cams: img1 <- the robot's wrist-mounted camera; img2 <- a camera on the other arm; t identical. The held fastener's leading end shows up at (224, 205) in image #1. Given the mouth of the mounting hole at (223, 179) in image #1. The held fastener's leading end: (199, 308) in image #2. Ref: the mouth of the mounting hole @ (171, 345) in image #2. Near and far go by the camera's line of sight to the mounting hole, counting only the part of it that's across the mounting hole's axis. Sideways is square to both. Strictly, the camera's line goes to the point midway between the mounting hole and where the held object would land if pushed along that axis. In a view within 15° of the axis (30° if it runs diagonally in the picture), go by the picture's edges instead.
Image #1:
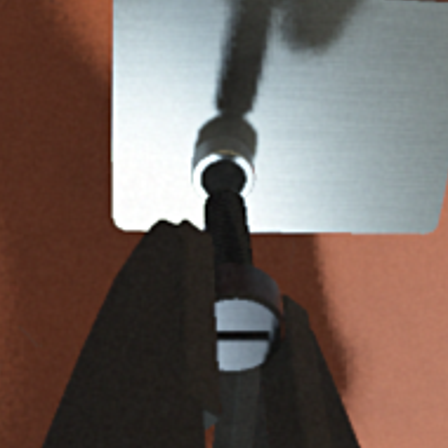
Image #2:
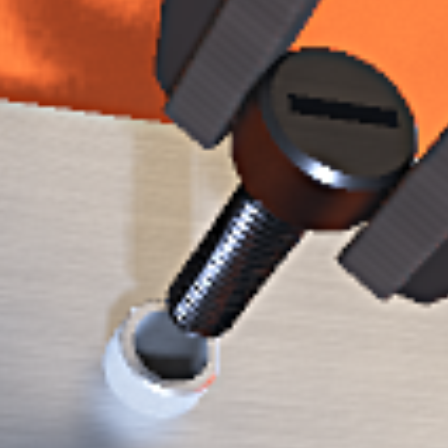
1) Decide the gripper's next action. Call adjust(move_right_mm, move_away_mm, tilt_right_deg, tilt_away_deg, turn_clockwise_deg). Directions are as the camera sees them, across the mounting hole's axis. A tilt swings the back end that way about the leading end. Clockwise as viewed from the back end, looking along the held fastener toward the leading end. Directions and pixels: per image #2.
adjust(0.0, 0.1, 0, 0, 0)
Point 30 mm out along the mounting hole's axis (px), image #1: (230, 277)
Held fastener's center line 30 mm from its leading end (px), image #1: (232, 312)
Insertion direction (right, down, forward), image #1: [-0.08, -0.56, 0.83]
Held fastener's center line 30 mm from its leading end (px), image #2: (317, 147)
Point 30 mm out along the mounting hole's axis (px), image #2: (279, 199)
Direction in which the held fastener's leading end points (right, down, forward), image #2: [-0.28, 0.49, 0.83]
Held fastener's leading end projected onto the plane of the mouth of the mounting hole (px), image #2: (170, 346)
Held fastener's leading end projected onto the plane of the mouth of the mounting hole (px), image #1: (222, 180)
